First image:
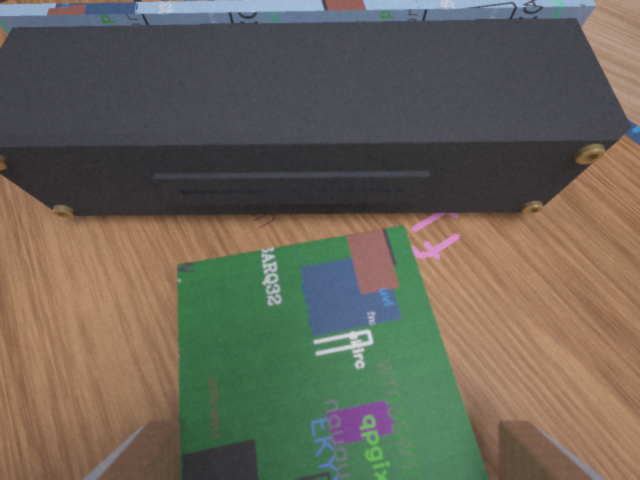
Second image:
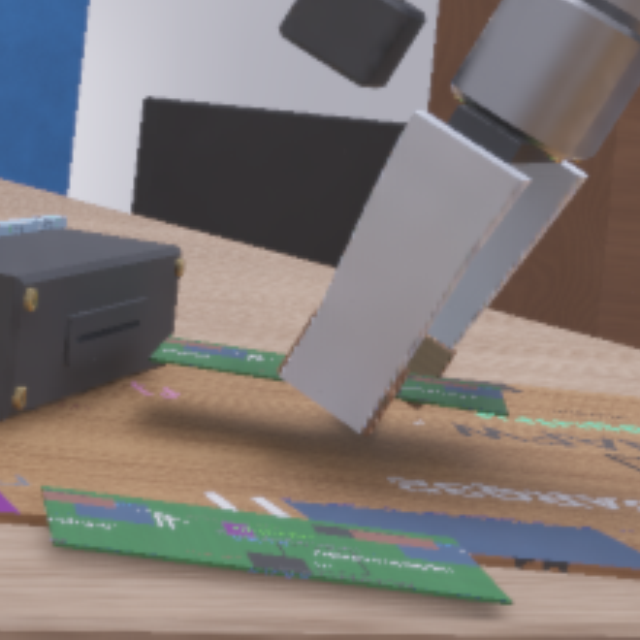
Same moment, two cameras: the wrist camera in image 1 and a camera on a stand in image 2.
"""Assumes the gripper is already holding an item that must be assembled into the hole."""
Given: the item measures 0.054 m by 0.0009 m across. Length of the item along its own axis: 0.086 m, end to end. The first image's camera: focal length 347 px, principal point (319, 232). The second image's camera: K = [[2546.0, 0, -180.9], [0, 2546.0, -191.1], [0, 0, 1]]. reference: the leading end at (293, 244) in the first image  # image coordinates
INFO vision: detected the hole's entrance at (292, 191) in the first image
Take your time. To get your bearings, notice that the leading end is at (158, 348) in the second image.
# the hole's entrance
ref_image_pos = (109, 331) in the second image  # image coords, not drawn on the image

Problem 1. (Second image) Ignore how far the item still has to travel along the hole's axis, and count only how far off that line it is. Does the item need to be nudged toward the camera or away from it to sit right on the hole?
Toward it

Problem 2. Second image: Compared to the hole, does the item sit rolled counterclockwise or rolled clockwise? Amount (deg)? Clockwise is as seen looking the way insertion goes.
1° clockwise

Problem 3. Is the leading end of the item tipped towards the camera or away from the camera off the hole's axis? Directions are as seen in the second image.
Towards

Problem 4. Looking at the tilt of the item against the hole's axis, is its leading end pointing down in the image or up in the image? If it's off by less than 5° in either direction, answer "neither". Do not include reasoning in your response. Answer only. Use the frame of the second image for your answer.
neither
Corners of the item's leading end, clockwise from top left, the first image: (183, 263), (398, 225), (397, 227), (184, 264)
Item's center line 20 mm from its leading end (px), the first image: (308, 329)
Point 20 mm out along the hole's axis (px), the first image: (289, 268)
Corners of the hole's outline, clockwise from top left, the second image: (77, 336), (139, 319), (139, 326), (76, 343)
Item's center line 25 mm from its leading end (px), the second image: (257, 363)
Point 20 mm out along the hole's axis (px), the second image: (184, 344)
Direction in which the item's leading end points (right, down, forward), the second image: [-0.97, -0.11, 0.23]
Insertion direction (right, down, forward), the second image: [-0.91, -0.08, 0.41]
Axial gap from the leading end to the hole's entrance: 13.3 mm
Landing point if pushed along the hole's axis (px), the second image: (109, 339)
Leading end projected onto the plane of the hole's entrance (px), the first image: (295, 196)

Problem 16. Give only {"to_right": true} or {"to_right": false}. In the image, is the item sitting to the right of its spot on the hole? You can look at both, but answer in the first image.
{"to_right": true}

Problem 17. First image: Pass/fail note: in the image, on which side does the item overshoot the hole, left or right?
Right

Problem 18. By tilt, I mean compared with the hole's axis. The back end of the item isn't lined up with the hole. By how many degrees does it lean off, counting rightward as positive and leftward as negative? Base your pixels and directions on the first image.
+11°

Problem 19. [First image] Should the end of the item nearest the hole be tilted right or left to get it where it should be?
right
